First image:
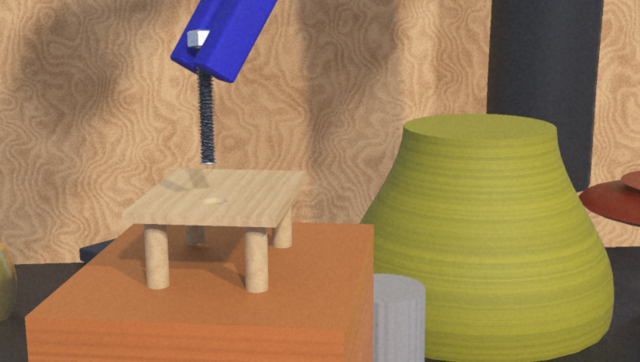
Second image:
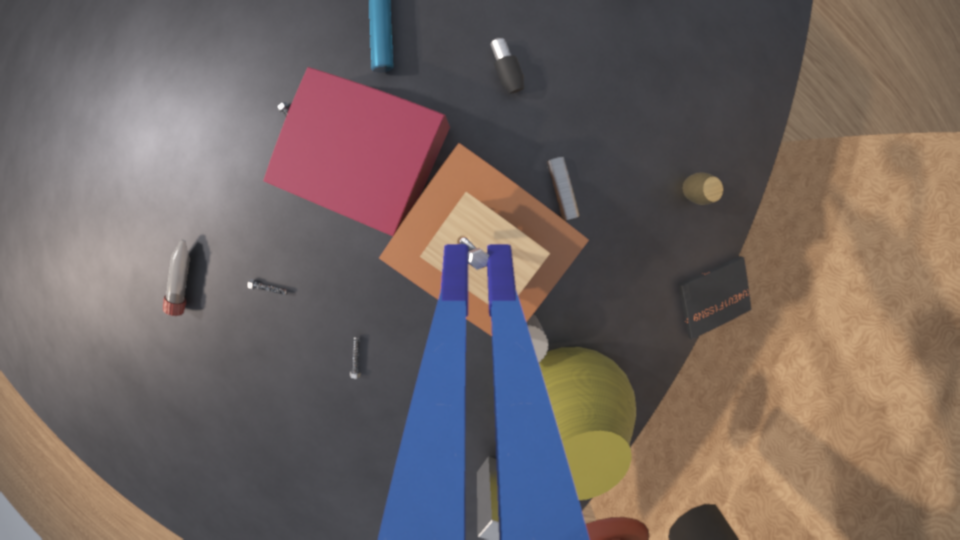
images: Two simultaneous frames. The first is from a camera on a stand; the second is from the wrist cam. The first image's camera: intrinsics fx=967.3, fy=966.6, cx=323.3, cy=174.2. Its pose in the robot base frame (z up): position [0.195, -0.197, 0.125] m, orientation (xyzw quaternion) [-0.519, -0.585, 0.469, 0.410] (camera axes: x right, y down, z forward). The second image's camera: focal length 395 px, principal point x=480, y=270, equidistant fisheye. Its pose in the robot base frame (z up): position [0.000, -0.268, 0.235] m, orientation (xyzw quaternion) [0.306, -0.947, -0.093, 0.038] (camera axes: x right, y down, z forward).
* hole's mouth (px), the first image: x=214, y=201
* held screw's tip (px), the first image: x=208, y=164
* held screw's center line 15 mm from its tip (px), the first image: x=205, y=96
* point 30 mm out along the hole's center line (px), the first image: x=209, y=66
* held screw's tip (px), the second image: x=464, y=242
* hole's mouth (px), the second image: x=464, y=241
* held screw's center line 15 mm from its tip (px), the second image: x=471, y=250
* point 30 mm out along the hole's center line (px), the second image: x=461, y=253
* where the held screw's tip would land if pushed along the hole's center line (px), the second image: x=465, y=239
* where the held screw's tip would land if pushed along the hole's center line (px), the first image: x=209, y=201
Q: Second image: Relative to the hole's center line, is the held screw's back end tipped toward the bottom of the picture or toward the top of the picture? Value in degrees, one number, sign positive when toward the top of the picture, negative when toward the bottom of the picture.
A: -4
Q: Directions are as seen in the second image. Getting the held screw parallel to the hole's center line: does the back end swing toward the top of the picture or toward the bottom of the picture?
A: up
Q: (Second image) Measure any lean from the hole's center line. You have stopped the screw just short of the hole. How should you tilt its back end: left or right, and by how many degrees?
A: Left, 11°
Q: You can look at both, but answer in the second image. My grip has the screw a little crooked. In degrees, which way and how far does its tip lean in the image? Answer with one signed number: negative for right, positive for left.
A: 11°
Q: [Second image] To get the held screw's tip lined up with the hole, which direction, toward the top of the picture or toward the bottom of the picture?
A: down
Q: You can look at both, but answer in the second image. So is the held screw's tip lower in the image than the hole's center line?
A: no
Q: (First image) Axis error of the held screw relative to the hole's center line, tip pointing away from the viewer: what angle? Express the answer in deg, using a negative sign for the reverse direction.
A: -12
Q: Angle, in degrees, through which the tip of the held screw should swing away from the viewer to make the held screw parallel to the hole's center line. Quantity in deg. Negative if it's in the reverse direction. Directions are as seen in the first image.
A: 12
